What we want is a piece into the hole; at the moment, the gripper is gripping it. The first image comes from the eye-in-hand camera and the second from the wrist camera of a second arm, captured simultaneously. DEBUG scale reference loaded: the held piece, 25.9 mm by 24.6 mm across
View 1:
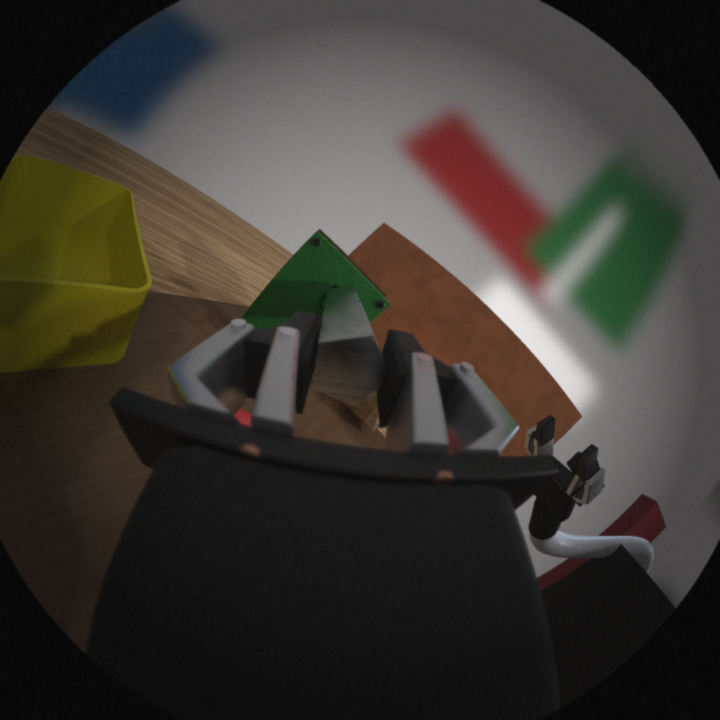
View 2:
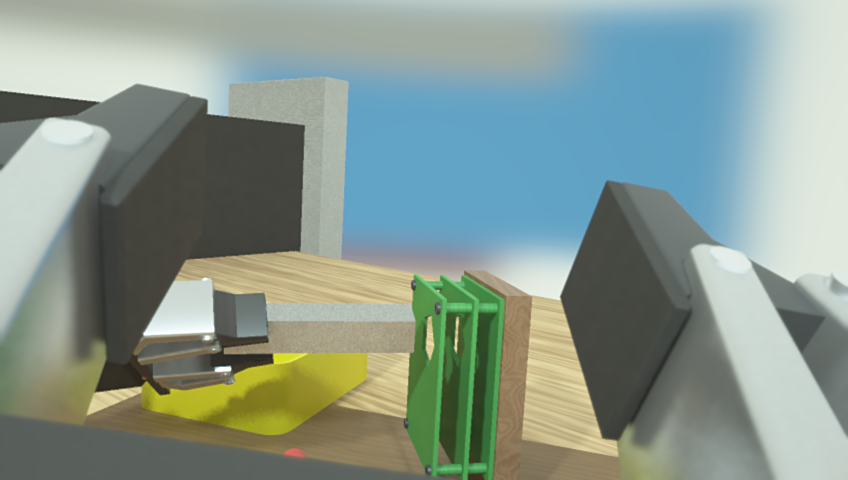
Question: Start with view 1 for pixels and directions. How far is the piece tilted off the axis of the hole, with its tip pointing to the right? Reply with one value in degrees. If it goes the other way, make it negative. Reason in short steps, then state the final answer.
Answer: Tip at (342,303)
50 mm back along its center line: (345,328)
If it were straight, that would be at (345,328)
The difference has a component of 0.0 px to the right
At about 2.18 px/mm, that's 0.0 / 2.18 = 0.0 mm
Its rear end leans asin(0.0 / 50) = 0° that way
Answer: 0

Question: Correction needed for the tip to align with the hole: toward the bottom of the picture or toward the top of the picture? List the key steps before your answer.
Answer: Tip at (342,303), hole at (337,304)
Gap along the axis ≈ 9.3 mm
Pushed straight in, it lands at (342,300)
Its miss has a component of 4.1 px toward the top of the picture
Scale that way ≈ 1.41 px/mm
Offset = 4.1 / 1.41 = 2.9 mm
Answer: down

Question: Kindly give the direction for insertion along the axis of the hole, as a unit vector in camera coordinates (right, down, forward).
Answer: [-0.09, -0.44, 0.89]

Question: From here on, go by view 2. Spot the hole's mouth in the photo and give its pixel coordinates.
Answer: (427,338)

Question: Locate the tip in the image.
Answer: (410,330)

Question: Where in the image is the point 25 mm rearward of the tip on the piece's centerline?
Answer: (361,330)

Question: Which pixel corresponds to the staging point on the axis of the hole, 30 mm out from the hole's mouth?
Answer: (370,339)

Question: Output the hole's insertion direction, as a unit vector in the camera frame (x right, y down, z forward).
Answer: [0.98, 0.03, 0.21]

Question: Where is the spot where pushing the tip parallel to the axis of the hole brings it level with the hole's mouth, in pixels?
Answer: (428,330)

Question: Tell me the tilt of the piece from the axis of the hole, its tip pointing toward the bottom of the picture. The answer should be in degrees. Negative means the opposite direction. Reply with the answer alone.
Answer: 0

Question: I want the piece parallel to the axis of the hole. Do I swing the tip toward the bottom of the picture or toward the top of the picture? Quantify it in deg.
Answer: 0°
